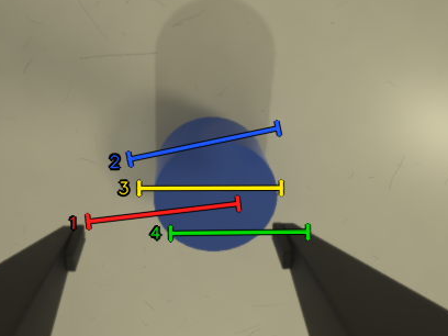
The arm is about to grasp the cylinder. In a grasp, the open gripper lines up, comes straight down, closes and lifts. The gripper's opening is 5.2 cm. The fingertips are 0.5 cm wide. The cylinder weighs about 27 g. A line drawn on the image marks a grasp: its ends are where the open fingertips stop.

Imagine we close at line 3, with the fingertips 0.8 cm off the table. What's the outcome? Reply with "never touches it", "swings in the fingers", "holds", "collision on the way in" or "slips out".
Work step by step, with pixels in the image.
Open fingertips: (139, 188) and (281, 187)
Way in: clear.
The fingers overlap it by 1.5 cm from their tips.
Width at the pads: 4.0 cm
Once gripped, the pads press on it about 5° from head-on.
Weight: about 27 g
Center of mass: (212, 182), 0.4 cm horizontally from the middle of where it's gripped
The pads can hold that.
Answer: holds
